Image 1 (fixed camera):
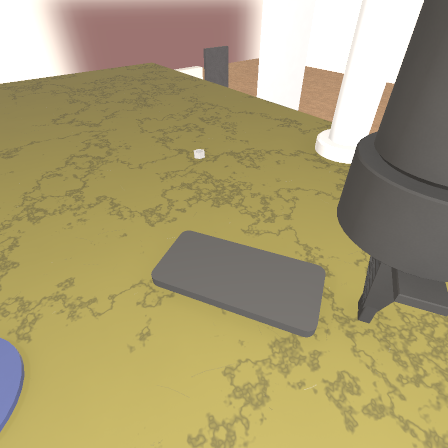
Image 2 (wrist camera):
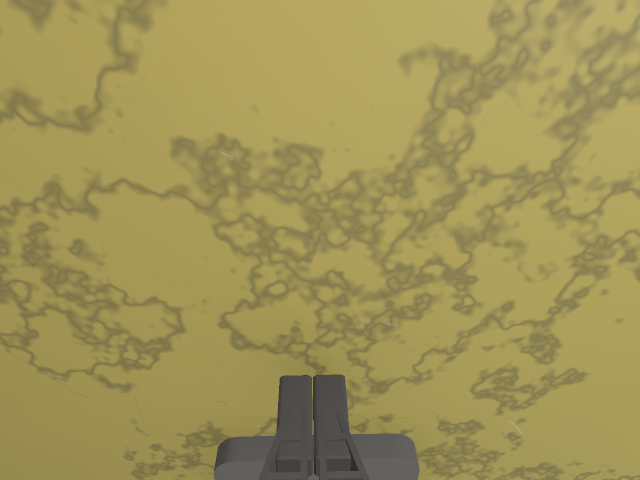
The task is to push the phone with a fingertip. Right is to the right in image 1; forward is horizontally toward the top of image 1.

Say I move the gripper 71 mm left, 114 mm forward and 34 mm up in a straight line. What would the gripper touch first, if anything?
Nothing
